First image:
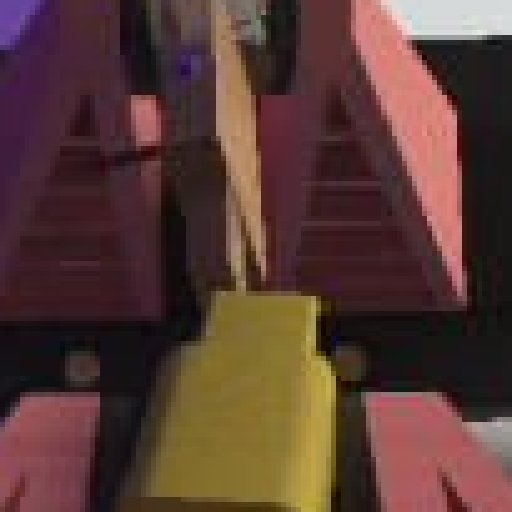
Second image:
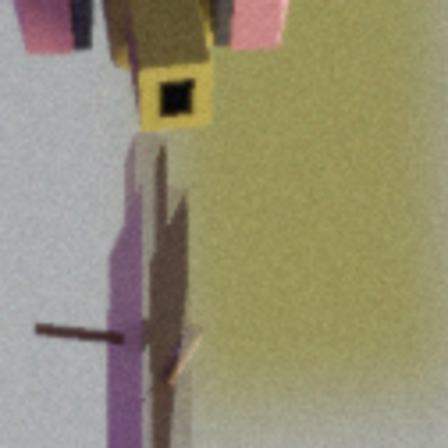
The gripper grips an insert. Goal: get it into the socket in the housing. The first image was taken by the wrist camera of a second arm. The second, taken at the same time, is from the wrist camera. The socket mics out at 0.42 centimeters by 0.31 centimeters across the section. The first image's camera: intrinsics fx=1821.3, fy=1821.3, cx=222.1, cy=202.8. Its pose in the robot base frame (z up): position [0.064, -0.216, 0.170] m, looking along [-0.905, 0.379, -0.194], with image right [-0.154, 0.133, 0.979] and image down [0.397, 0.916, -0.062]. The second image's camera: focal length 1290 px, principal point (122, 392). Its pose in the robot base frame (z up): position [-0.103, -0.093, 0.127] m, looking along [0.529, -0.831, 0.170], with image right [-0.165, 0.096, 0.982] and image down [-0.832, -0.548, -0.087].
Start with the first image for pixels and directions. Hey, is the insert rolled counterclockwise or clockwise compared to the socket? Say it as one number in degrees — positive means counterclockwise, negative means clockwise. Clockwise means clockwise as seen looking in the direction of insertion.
-15
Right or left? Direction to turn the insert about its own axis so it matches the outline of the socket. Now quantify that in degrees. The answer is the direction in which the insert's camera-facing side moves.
right, 15 deg
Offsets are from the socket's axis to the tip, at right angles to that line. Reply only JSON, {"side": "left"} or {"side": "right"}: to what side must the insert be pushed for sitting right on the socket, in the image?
{"side": "right"}
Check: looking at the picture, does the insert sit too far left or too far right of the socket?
Too far left
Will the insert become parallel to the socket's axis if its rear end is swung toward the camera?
no
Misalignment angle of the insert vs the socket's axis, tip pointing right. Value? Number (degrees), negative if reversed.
+9
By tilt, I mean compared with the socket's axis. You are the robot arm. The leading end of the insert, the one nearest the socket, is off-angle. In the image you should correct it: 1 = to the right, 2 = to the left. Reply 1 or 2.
2
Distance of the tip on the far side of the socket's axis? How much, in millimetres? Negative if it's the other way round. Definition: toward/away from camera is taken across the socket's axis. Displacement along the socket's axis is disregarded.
-1.7
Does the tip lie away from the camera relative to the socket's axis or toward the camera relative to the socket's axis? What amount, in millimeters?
toward, 1.7 mm
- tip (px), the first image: (216, 290)
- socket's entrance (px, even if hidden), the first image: (263, 350)
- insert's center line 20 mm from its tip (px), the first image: (211, 125)
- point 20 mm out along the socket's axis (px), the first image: (291, 209)
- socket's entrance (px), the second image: (176, 98)
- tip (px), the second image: (145, 145)
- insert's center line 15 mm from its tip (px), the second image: (146, 302)
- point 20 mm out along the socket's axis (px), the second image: (214, 288)
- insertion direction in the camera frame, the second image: [-0.12, -0.84, 0.54]
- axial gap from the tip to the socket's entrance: 2.7 mm
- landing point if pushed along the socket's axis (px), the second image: (141, 122)
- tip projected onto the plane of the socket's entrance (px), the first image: (210, 310)
